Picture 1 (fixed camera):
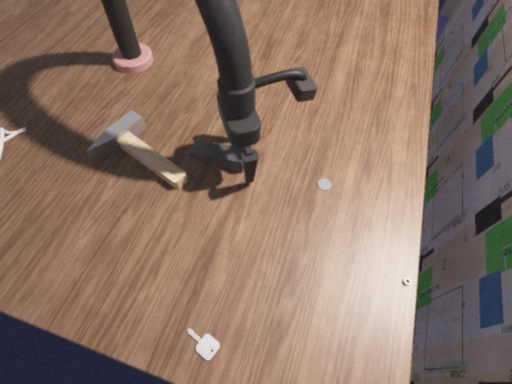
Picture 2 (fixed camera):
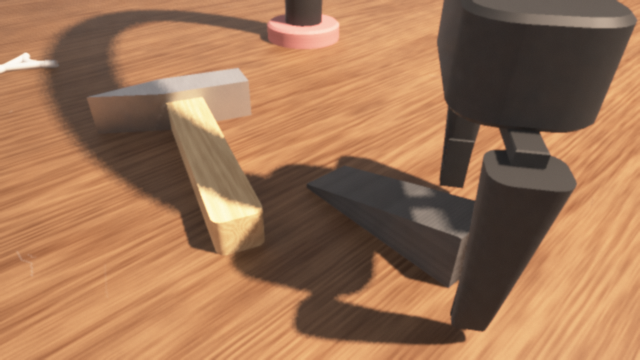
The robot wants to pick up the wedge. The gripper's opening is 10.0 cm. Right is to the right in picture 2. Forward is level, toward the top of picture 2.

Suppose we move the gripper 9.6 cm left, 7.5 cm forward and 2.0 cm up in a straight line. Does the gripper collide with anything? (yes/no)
no
